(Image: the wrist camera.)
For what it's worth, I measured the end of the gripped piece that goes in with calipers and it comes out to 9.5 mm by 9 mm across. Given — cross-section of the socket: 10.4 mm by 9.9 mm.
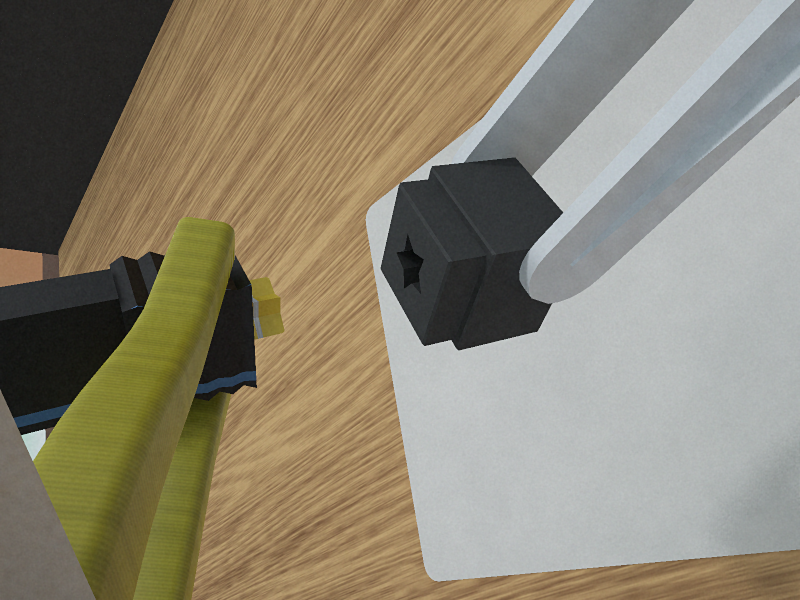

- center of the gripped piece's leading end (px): (275, 307)
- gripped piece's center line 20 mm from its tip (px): (141, 335)
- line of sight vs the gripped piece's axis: 76°
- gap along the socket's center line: 22.6 mm
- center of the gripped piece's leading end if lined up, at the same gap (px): (277, 288)
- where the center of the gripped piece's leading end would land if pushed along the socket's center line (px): (403, 283)
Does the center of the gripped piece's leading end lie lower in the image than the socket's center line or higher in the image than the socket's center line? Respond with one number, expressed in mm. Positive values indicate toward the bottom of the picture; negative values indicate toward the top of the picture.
2.8
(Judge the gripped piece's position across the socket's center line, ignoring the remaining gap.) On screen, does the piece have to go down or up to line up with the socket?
Up
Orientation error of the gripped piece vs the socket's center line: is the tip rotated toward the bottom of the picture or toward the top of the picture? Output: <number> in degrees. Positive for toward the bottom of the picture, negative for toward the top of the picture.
-1
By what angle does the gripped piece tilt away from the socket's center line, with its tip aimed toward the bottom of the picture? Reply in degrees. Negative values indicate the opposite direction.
-1
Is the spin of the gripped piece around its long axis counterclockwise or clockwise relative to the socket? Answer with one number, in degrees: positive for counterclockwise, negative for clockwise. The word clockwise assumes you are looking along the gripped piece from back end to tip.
12
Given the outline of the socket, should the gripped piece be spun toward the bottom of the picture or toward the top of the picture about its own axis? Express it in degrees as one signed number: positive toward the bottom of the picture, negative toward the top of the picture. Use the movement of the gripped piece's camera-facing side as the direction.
12
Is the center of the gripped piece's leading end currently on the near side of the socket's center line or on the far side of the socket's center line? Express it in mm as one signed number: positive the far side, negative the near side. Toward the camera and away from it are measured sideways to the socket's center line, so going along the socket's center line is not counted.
4.2
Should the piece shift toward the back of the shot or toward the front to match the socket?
Toward the front
